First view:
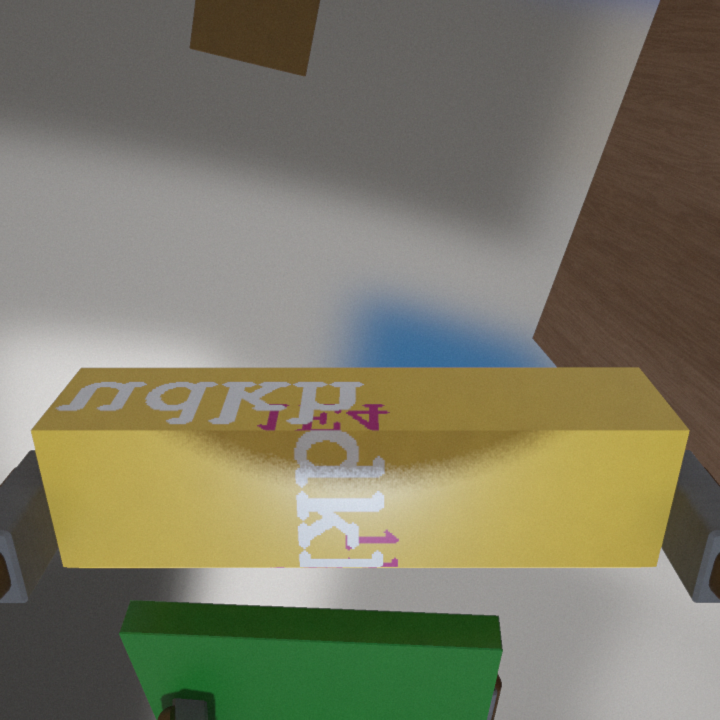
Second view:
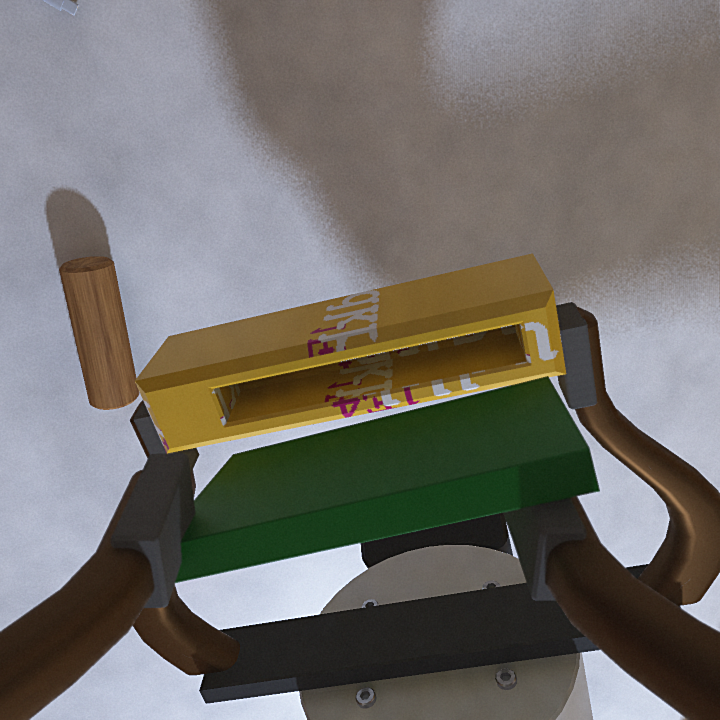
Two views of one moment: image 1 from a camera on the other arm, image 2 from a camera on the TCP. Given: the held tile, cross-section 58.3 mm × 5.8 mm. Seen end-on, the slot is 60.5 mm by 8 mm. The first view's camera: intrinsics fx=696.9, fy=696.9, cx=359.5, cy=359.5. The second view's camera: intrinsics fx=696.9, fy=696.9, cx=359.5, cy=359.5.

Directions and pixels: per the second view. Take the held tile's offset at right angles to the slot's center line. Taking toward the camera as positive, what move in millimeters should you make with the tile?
4 mm

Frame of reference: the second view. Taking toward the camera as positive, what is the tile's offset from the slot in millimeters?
-4 mm
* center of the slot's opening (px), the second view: (366, 376)
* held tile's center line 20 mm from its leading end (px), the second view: (377, 473)

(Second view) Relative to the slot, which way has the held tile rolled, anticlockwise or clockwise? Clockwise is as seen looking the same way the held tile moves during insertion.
anticlockwise

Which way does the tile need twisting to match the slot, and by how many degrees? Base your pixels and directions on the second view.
Clockwise, 3°
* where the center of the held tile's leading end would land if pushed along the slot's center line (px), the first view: (307, 561)

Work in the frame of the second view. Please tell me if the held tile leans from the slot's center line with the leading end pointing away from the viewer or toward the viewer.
away

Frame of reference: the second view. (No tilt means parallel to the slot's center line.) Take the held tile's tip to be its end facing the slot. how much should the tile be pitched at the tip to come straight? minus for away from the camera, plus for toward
+12°
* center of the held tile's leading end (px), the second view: (388, 431)
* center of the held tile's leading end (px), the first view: (310, 623)
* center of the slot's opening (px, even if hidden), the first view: (331, 536)
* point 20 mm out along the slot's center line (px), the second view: (360, 431)
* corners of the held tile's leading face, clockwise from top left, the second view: (233, 453), (547, 375), (555, 407), (243, 482)
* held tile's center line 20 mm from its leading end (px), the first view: (316, 686)
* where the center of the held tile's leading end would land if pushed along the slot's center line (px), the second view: (389, 397)

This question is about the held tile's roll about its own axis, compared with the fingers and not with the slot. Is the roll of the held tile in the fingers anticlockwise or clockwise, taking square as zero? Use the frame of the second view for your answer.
anticlockwise

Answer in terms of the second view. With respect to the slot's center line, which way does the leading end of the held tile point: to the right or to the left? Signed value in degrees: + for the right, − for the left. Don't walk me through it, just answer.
4

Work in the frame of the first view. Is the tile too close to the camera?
Yes.

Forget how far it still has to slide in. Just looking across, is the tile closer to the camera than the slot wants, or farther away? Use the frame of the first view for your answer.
closer
